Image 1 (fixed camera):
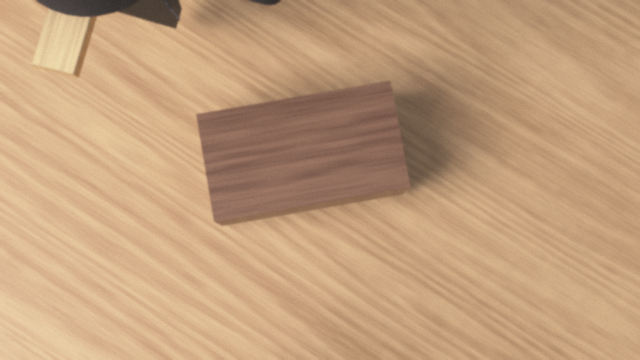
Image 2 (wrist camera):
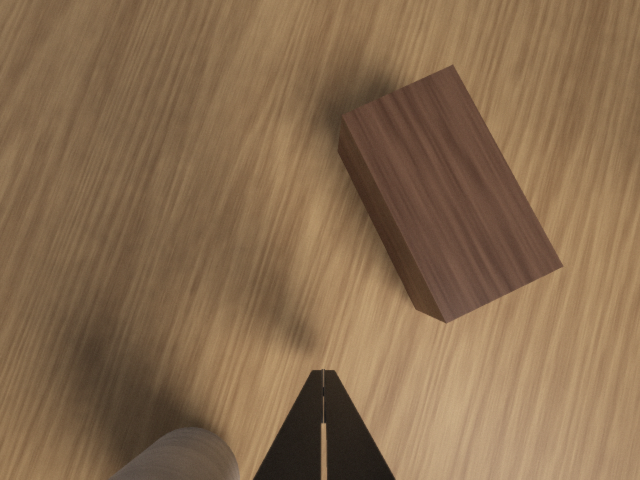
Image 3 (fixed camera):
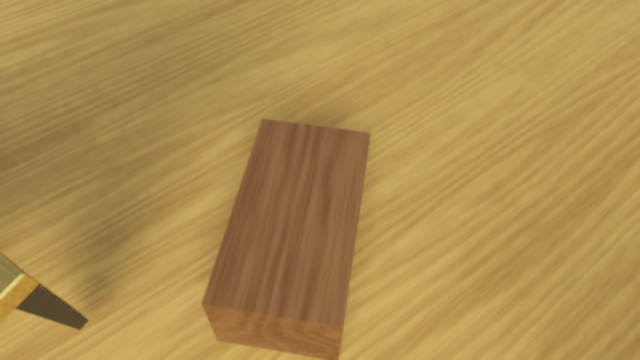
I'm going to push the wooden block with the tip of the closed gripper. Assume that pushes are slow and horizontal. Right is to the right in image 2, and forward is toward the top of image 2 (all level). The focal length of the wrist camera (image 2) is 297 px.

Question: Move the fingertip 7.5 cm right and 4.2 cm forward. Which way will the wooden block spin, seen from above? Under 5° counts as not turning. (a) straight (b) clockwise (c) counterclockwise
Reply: c

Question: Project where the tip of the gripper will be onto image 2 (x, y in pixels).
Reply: (468, 290)

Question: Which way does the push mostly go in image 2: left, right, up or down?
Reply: right

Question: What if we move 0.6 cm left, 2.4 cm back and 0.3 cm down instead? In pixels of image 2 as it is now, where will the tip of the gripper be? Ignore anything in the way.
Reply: (311, 420)

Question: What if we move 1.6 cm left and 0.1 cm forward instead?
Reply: (291, 371)

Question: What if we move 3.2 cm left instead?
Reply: (260, 373)

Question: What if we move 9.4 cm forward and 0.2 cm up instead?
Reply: (323, 190)

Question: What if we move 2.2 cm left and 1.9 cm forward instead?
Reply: (279, 335)

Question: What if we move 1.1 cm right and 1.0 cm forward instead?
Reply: (345, 352)
